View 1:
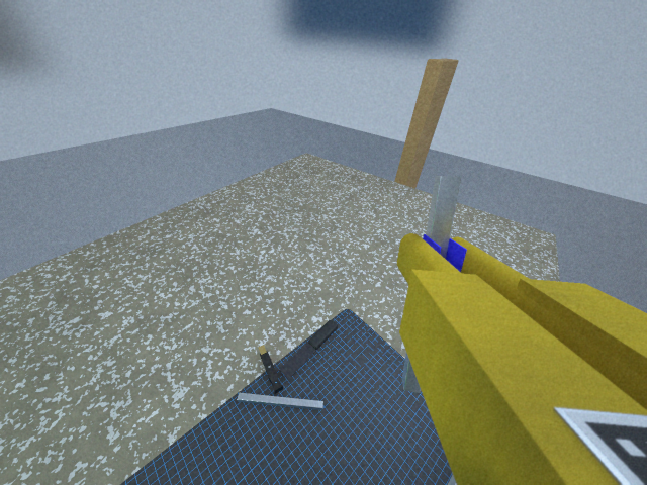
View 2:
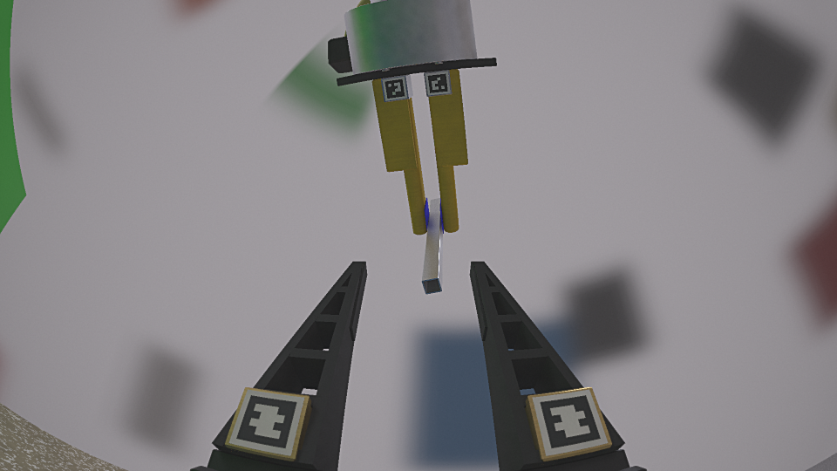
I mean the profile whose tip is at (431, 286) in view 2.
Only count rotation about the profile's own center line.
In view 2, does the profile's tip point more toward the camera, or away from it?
toward

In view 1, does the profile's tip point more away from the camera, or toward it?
away
